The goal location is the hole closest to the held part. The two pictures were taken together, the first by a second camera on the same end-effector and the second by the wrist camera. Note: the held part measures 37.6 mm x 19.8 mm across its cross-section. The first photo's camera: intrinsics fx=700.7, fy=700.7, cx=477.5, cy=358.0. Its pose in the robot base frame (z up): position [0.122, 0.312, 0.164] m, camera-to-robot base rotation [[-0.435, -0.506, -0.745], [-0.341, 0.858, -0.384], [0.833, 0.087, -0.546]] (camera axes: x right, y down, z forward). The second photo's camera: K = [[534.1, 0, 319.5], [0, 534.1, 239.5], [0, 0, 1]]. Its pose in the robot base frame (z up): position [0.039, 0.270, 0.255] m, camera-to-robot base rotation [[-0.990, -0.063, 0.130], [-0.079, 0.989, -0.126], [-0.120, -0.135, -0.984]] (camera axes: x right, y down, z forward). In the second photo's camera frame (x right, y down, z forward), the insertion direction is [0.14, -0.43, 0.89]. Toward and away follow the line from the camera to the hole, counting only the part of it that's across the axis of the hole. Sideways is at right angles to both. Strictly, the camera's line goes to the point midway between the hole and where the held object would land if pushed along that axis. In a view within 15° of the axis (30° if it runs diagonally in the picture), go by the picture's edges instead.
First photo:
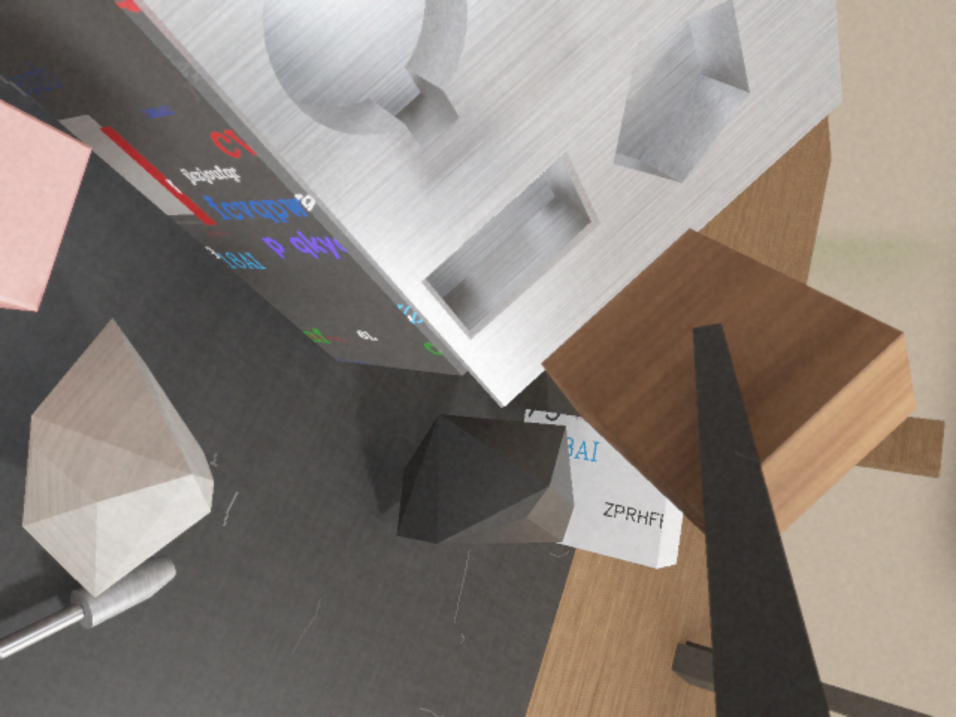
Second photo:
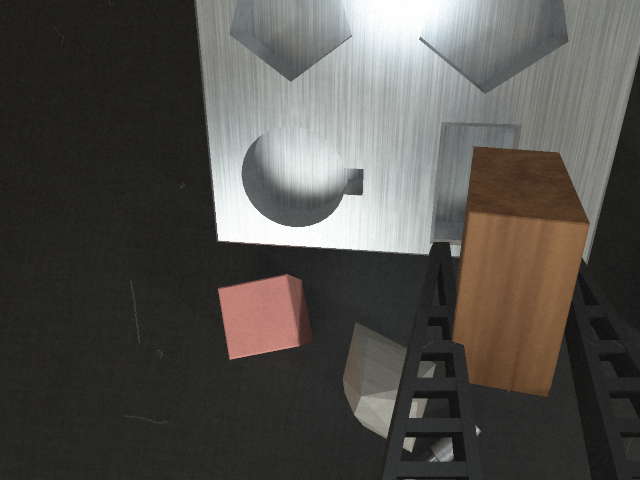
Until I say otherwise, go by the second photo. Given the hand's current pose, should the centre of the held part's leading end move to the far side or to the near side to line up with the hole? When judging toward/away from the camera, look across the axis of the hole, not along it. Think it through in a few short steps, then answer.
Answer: The second photo: leading end at (504, 219), hole at (472, 187)
The first photo: leading end at (633, 327), hole at (515, 251)
Let g be the gap along the axis, d the offset away from the second photo's camera, and s the offset to the right in the second photo
s ≈ 5.0 mm
In the second photo it looks 10.4 mm out along the axis: 0.36 g + 0.93 d - 0.04 s = 10.4
In the first photo it looks 27.1 mm out along the axis: 0.7 g + 0.15 d + 0.7 s = 27.1
Solving: g = 34.1 mm, d = -1.8 mm
Answer: Far side
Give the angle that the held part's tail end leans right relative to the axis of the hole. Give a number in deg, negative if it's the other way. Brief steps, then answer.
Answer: Leading end at (504, 219)
30 mm back along its center line: (508, 274)
If it were straight, that would be at (527, 276)
The difference has a component of 17.3 px left
At about 5.02 px/mm, that's 17.3 / 5.02 = 3.4 mm
Its tail end leans asin(3.4 / 30) = 7° that way, so its leading end points right
Answer: -7
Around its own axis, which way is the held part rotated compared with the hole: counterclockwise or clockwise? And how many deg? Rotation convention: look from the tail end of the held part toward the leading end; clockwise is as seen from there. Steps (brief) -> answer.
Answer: Across its leading end, its midline runs from (464, 215) to (544, 223)
Matched to the hole, that would run from (464, 215) to (544, 223)
So it's rolled about 0°
Answer: 0 degrees
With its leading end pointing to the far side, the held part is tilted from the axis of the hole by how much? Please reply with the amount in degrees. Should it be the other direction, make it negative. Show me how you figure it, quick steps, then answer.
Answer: Leading end at (504, 219)
30 mm back along its center line: (508, 274)
If it were straight, that would be at (527, 276)
The difference has a component of 7.4 px to the near side
At about 4.15 px/mm, that's 7.4 / 4.15 = 1.8 mm
Its tail end leans asin(1.8 / 30) = 3° that way, so its leading end points to the far side
Answer: 3
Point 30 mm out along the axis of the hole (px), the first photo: (599, 319)
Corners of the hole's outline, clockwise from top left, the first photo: (428, 281), (564, 159), (594, 223), (471, 334)
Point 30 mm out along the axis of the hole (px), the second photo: (485, 226)
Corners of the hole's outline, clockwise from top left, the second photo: (445, 126), (516, 128), (497, 244), (433, 240)
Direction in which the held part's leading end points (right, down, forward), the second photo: [0.27, -0.42, 0.87]
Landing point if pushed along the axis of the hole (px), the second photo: (486, 176)
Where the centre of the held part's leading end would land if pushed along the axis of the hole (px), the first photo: (534, 249)
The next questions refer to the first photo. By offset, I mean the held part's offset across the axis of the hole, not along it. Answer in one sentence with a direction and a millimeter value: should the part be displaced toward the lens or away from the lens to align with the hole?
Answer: It should be displaced 4.6 mm toward the lens.
